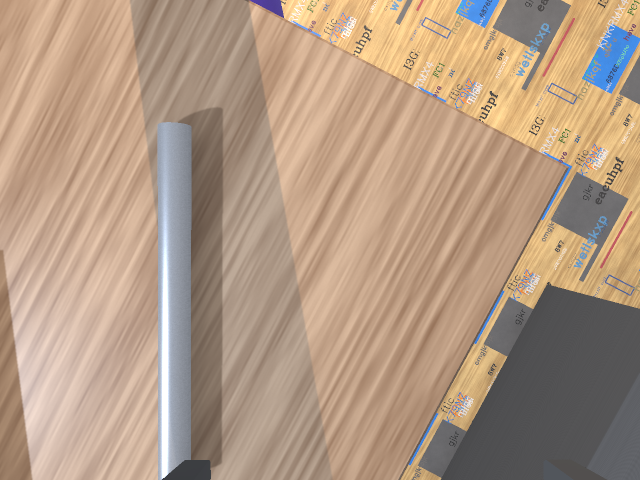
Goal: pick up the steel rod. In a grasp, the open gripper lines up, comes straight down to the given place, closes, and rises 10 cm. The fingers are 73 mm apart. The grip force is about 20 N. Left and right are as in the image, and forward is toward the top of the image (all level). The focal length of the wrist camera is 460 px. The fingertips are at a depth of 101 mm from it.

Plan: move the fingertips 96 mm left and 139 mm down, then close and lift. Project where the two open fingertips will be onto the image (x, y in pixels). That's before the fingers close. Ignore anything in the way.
[96, 329] and [234, 328]

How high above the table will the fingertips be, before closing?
25 mm

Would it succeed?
No.

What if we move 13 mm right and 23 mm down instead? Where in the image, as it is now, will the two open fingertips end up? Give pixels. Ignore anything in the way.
[281, 423] and [552, 422]

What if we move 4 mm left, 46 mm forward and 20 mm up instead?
[158, 270] and [580, 266]

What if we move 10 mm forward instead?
[210, 424] and [544, 423]

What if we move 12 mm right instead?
[265, 470] and [599, 470]

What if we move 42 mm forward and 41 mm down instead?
[243, 265] and [482, 263]

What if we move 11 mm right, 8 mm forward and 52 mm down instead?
[283, 363] and [503, 362]
